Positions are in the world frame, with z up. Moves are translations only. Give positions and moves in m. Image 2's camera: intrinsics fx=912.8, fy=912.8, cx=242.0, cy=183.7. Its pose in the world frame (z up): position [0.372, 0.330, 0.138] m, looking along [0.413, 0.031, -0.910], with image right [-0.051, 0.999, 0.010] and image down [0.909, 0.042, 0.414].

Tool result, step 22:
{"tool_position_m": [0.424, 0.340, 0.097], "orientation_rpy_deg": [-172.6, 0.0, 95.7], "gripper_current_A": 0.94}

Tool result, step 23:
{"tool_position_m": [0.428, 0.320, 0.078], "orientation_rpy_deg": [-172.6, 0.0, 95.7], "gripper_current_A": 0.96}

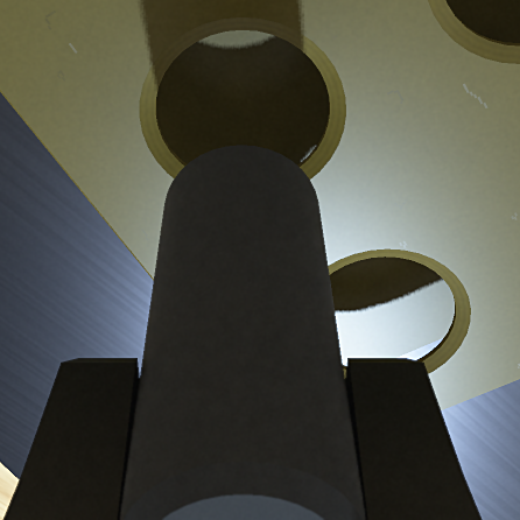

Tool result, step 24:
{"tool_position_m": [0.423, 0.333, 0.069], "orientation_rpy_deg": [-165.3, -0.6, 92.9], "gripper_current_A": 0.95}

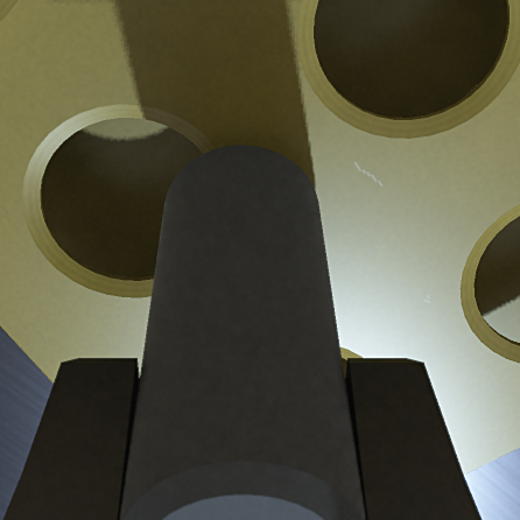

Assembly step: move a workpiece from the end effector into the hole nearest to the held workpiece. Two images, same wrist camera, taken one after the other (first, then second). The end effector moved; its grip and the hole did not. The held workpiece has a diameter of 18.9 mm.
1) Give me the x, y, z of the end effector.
[0.423, 0.333, 0.069]
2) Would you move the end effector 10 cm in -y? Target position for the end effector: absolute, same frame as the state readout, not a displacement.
[0.423, 0.233, 0.069]
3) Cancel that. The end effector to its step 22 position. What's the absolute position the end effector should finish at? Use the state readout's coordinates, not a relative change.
[0.424, 0.340, 0.097]
